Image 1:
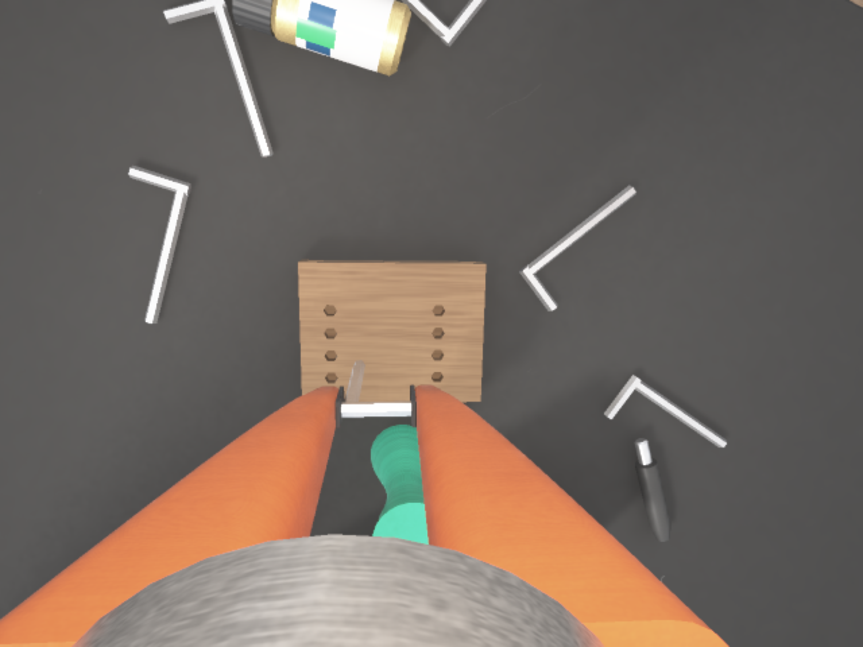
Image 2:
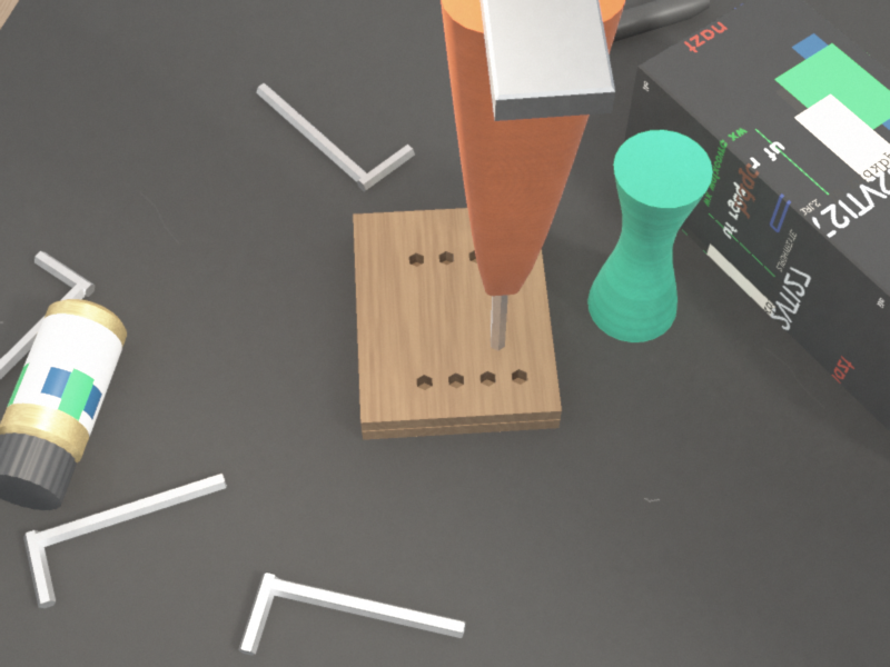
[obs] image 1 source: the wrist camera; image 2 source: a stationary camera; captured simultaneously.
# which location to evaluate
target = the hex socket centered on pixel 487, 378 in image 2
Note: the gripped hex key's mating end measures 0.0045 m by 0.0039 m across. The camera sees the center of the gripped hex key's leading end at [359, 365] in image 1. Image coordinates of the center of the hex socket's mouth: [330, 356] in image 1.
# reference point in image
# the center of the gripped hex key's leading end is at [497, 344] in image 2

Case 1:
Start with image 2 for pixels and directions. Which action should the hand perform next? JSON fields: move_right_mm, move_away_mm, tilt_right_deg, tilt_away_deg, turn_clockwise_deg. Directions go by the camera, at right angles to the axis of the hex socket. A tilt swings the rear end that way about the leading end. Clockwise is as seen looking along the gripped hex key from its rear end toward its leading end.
{"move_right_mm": -2.1, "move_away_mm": -11.1, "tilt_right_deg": 0, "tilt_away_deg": 2, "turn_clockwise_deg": 1}

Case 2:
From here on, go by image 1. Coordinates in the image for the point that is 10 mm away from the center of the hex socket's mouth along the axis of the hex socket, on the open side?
[329, 362]

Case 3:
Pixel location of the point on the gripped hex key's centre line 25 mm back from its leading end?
[355, 383]

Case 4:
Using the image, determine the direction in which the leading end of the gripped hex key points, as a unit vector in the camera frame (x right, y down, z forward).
[-0.06, -0.20, 0.98]

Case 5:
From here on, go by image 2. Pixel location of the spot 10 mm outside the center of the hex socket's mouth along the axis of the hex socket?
[488, 360]

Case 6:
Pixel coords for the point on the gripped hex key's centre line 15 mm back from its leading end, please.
[498, 317]

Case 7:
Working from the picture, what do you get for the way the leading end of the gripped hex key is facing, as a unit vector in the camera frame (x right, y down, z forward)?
[0.01, 0.48, 0.88]

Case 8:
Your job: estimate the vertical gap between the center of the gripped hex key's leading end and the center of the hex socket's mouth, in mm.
0.2

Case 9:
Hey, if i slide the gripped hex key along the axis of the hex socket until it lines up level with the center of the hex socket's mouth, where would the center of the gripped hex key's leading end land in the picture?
[497, 344]

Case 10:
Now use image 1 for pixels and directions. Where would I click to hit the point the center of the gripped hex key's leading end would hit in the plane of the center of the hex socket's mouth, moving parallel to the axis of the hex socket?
[359, 364]

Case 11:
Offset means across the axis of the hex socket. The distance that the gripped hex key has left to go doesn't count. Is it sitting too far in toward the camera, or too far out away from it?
Too far out away from it

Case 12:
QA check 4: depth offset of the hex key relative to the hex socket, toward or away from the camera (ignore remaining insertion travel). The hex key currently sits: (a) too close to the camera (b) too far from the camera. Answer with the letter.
b

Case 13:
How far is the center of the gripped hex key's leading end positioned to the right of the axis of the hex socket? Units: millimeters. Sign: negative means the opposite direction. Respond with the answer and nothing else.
11.2

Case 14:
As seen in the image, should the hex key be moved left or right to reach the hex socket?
Left
